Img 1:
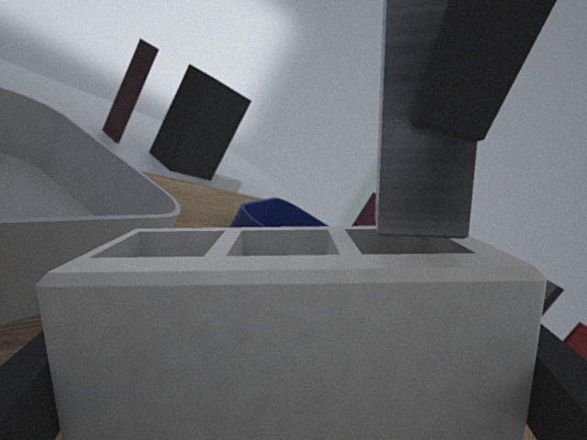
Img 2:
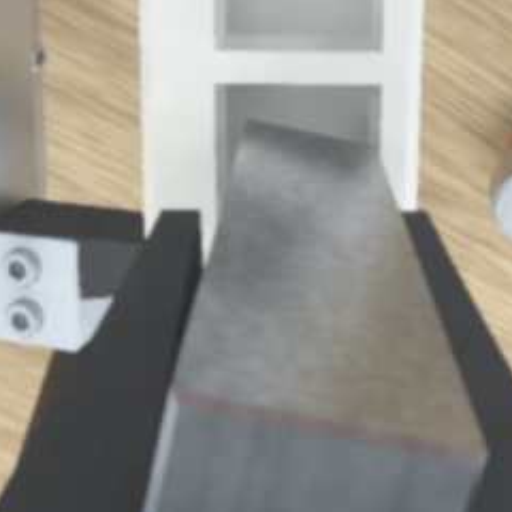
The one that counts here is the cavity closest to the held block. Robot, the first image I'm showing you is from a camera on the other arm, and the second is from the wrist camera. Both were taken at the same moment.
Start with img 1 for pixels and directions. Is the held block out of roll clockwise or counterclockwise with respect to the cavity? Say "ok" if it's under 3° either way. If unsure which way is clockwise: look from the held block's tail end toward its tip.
Clockwise

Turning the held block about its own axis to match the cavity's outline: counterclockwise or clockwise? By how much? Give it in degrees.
Counterclockwise, 12°

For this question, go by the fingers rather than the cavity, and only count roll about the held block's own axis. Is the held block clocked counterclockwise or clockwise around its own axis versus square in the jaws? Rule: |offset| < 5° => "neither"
Clockwise
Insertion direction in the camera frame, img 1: [0.01, 0.98, 0.19]
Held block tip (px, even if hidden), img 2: (297, 193)
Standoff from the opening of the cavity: 2 mm
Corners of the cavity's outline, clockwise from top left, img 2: (214, 83), (382, 84), (378, 243), (215, 242)
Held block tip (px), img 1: (415, 228)
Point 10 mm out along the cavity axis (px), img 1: (403, 190)
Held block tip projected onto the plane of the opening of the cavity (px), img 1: (414, 239)
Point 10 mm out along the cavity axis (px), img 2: (297, 191)
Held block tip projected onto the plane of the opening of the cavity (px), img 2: (297, 187)
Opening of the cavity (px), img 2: (297, 164)
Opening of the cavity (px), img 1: (401, 239)

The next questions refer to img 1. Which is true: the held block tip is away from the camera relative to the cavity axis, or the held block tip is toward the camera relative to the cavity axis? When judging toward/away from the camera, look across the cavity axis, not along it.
Away

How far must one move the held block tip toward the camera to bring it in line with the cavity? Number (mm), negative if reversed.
1
